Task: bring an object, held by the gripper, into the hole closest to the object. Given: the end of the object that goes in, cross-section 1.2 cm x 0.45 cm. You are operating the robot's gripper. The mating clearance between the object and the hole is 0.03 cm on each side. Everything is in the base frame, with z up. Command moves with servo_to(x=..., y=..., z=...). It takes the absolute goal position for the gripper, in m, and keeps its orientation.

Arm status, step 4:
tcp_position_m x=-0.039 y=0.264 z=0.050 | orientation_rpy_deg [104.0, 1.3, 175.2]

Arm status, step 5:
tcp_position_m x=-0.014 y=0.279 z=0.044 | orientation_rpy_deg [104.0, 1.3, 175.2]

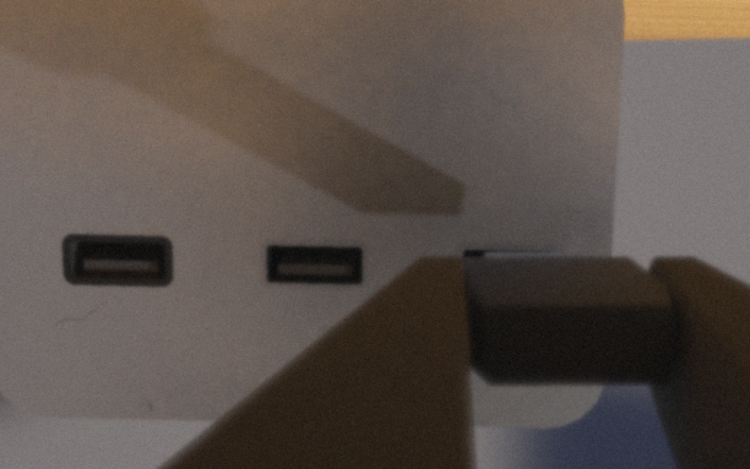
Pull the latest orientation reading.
[104.0, 1.3, 175.2]
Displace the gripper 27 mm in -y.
servo_to(x=-0.014, y=0.252, z=0.044)
